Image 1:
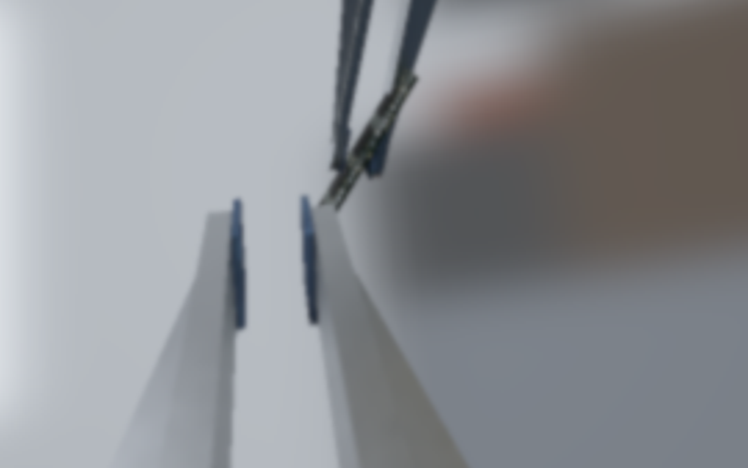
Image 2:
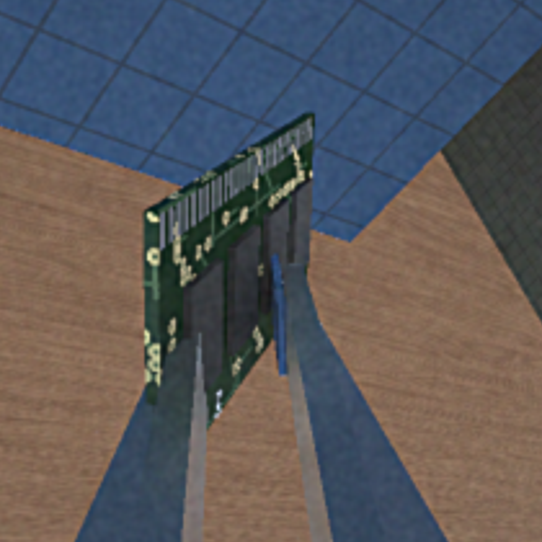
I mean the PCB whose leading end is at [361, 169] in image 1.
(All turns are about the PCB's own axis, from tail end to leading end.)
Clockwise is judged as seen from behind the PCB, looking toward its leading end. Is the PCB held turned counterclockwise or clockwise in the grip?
counterclockwise
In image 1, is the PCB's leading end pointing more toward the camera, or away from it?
toward
